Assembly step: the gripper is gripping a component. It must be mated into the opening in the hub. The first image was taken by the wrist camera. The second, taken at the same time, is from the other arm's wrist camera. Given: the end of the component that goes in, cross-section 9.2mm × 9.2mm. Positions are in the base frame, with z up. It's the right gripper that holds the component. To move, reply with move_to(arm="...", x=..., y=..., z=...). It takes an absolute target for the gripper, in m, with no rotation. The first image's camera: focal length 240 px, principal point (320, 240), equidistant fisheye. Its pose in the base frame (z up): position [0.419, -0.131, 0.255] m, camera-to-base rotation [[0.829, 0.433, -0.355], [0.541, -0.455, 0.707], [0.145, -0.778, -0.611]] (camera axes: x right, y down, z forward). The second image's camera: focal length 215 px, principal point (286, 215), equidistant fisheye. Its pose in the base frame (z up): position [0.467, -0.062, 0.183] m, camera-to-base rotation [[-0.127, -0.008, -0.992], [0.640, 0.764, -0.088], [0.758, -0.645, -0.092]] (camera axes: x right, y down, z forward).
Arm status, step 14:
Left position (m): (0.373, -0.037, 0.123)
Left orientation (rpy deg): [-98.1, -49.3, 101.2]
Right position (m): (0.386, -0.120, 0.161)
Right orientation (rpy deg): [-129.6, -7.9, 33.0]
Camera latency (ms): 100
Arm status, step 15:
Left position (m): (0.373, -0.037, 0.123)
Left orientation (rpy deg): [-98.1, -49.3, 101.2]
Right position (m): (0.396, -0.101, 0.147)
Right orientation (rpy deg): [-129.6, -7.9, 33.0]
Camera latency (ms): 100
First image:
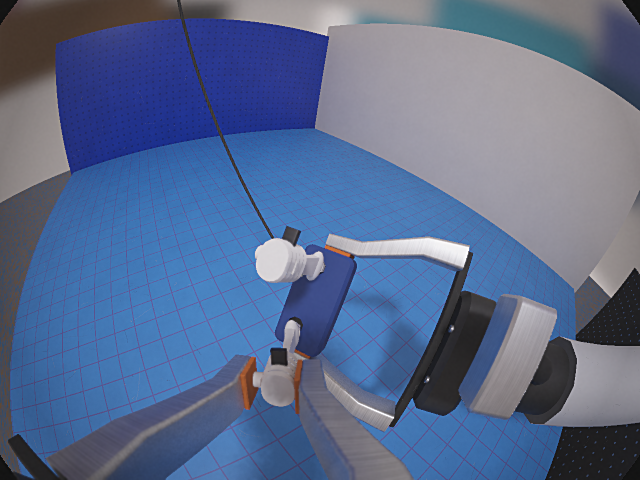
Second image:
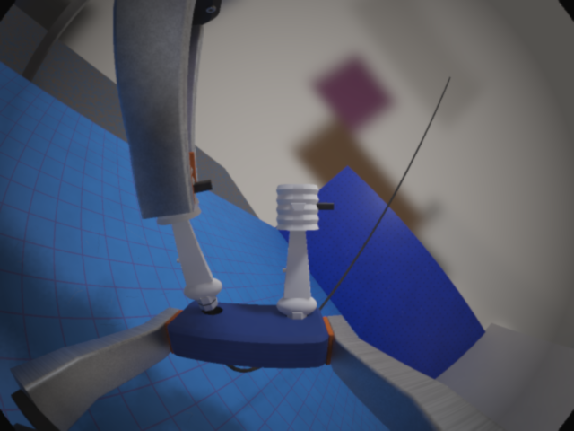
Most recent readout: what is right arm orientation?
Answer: [-129.6, -7.9, 33.0]
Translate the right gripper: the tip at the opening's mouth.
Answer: move_to(arm="right", x=0.395, y=-0.098, z=0.145)
